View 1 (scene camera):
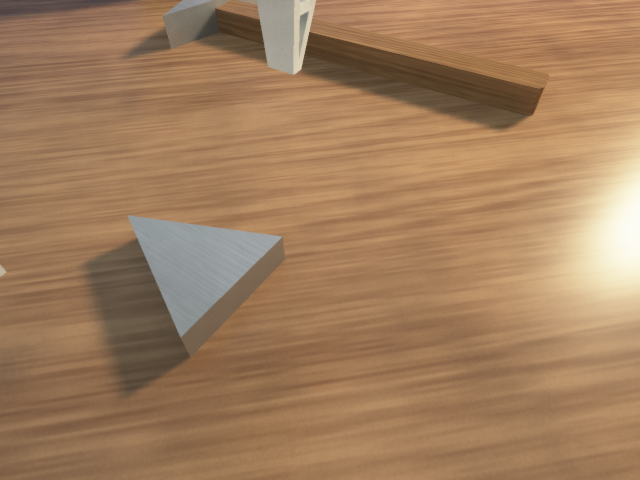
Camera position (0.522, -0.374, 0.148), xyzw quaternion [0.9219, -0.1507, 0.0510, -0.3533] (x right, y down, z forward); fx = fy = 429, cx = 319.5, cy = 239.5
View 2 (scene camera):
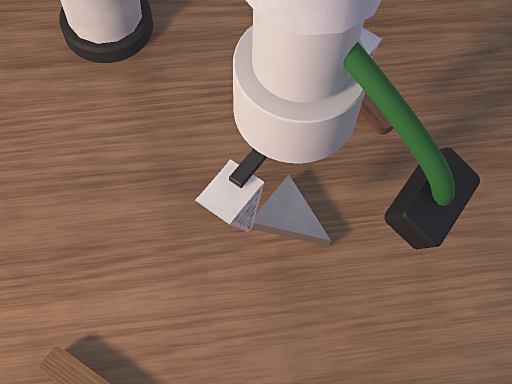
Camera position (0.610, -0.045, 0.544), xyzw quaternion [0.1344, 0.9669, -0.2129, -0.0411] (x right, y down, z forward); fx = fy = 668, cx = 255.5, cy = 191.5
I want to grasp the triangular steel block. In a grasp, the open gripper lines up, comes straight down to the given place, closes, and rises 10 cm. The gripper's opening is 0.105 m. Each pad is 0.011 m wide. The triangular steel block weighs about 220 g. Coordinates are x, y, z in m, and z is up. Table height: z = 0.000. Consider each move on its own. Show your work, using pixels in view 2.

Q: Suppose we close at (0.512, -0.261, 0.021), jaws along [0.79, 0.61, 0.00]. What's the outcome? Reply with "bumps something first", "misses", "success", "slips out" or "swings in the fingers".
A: Open fingertips: (245, 248) and (316, 159)
Their height above the table: 0.021 m
Way in: clear.
Between the pads: nothing. They close 0.006 m short of it.
Answer: misses

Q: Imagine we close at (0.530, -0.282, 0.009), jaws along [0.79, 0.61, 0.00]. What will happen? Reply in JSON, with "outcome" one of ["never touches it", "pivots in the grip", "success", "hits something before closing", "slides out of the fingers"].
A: Open fingertips: (219, 236) and (290, 150)
Their height above the table: 0.009 m
Way in: clear.
Between the pads: nothing. They close 0.008 m to the side of it.
Answer: {"outcome": "never touches it"}

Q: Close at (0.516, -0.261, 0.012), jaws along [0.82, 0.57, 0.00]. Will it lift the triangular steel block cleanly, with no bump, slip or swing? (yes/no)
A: Open fingertips: (239, 251) and (313, 166)
Their height above the table: 0.012 m
Way in: clear.
The fingers overlap it by 0.003 m from their tips.
Width at the pads: 0.053 m
Once gripped, the pads press on it about 25° from head-on.
Weight: about 220 g
Center of mass: (289, 215), 0.011 m horizontally from the middle of where it's gripped
The pads can hold that.
Answer: yes

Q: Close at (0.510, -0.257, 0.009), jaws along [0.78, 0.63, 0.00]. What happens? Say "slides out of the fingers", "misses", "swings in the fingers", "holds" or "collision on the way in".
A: Open fingertips: (250, 257) and (317, 167)
Their height above the table: 0.009 m
Way in: clear.
The fingers overlap it by 0.007 m from their tips.
Width at the pads: 0.047 m
Once gripped, the pads press on it about 25° from head-on.
Weight: about 220 g
Center of mass: (289, 215), 0.005 m horizontally from the middle of where it's gripped
The pads can hold that.
Answer: holds

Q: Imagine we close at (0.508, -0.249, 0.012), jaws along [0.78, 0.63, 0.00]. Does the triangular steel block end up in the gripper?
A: Open fingertips: (255, 265) and (322, 173)
Their height above the table: 0.012 m
Way in: clear.
The fingers overlap it by 0.003 m from their tips.
Width at the pads: 0.039 m
Once gripped, the pads press on it about 25° from head-on.
Weight: about 220 g
Center of mass: (289, 215), 0.003 m horizontally from the middle of where it's gripped
The pads can hold that.
Answer: Yes.
